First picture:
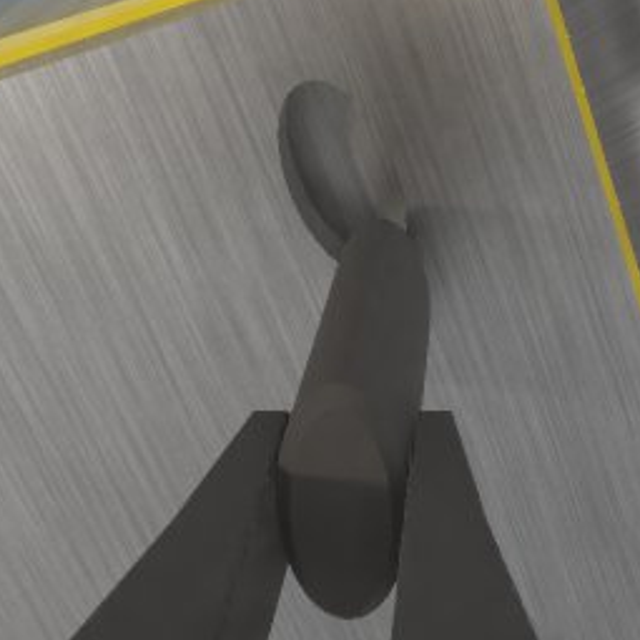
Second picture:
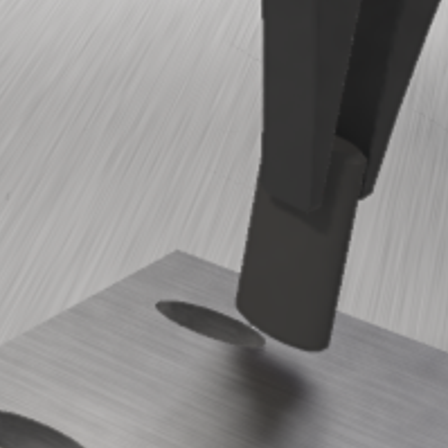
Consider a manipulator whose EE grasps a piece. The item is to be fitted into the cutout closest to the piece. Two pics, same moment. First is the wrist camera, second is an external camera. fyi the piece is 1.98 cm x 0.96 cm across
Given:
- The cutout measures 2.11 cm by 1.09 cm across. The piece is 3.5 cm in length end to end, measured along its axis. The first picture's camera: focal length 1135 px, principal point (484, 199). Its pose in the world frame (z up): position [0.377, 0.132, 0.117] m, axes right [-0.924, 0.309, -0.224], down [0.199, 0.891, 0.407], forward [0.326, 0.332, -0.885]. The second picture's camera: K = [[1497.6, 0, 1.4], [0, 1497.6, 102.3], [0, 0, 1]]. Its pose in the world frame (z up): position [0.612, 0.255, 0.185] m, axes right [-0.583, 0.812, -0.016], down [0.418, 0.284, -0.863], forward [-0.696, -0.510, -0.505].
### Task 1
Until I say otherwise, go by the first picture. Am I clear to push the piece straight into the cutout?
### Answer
No. Turn the piece 18 degrees anticlockwise, as seen from its rear end. Move the piece 6.3 mm to the left and 10.9 mm nearer to the camera. Then slide it straight in.
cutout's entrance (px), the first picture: (342, 180)
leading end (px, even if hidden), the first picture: (383, 306)
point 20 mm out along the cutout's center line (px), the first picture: (320, 259)
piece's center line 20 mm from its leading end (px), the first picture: (362, 408)
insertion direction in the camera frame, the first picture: [-0.03, -0.34, 0.94]
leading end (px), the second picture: (279, 329)
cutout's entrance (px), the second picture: (209, 323)
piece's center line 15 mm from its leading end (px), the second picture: (295, 248)
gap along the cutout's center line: 3.8 mm
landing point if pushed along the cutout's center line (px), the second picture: (275, 349)
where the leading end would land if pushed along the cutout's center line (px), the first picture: (385, 291)
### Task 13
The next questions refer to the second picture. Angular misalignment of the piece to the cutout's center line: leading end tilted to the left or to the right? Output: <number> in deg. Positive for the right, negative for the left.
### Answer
1
